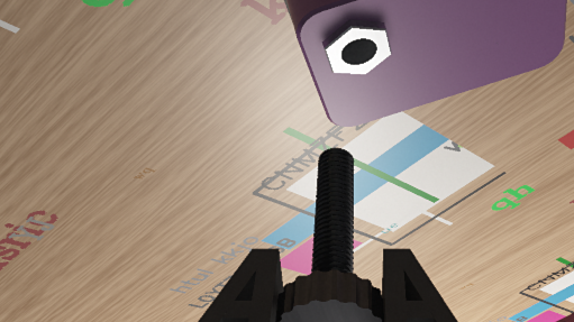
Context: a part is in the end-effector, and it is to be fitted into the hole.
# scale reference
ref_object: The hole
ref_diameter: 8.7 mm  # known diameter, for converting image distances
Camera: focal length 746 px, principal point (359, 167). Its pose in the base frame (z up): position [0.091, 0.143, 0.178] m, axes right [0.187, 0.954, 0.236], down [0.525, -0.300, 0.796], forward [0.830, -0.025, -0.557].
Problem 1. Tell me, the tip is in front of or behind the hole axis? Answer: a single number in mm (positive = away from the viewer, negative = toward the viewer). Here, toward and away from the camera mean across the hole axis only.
3

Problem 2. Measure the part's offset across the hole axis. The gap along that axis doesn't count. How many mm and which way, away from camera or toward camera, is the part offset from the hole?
3 mm away from the camera.

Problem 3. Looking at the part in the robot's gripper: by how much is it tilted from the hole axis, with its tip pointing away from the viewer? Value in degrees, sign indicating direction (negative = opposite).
14

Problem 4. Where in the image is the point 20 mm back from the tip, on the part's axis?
(333, 229)

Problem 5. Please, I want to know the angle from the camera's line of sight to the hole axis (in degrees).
48

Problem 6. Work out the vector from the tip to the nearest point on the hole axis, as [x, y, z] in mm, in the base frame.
[-2.9, 12.0, 0.0]

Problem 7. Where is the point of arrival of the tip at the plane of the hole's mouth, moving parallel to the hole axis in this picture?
(312, 75)

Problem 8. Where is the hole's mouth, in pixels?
(359, 52)

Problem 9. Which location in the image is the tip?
(336, 160)

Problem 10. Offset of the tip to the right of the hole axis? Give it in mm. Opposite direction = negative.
-12

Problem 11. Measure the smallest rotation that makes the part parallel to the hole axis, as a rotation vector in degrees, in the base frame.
[-11, 14, 0]

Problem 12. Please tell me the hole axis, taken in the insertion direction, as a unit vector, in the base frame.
[0.00, 0.00, -1.00]

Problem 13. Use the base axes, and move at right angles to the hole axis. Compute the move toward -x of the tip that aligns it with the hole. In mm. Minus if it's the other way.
3

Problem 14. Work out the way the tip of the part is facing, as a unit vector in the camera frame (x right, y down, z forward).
[0.00, -0.68, 0.73]

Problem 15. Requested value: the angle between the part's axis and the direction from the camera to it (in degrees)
43

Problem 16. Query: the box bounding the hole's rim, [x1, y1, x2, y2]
[340, 38, 377, 65]

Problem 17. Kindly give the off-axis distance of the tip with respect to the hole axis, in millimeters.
12
